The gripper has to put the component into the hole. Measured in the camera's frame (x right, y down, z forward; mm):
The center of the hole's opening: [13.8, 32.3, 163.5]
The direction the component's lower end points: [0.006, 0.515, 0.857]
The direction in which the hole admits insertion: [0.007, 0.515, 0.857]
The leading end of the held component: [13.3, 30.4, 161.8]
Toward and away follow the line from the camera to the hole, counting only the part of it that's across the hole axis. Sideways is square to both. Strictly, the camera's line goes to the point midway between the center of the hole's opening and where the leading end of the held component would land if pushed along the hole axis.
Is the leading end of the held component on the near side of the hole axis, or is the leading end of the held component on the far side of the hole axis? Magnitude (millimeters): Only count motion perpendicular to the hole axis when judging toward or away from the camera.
0.6 mm to the far side

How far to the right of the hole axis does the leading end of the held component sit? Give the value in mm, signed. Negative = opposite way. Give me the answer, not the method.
-0.6

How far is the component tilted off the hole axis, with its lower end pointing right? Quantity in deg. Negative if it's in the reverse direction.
0

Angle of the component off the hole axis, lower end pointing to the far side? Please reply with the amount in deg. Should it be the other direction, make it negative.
0
